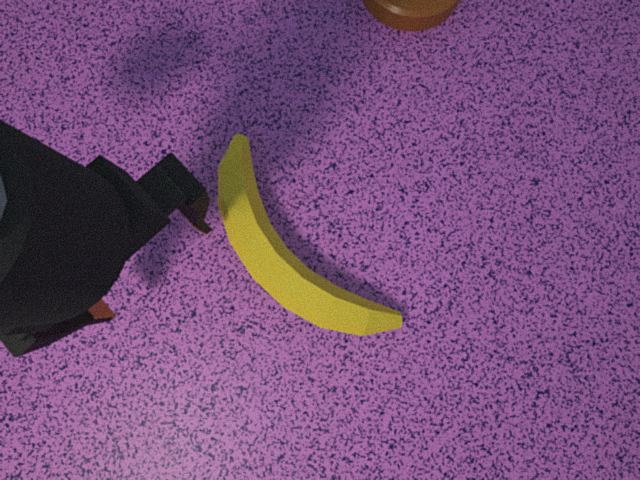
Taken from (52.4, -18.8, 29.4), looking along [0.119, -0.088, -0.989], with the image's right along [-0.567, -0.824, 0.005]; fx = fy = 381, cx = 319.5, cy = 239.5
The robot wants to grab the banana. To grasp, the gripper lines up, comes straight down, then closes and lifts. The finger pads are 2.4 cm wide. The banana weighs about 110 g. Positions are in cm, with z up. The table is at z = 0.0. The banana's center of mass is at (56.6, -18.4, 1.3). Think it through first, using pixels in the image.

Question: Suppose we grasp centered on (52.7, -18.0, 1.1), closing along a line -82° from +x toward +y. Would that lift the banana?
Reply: Open fingertips: (266, 337) and (346, 264)
Their height above the table: 1.1 cm
Way in: clear.
The fingers overlap it by 1.8 cm from their tips.
Width at the pads: 3.9 cm
Once gripped, the pads press on it head-on.
Weight: about 110 g
Center of mass: (281, 253), 3.8 cm horizontally from the middle of where it's gripped
The pads can hold that.
Answer: Yes.
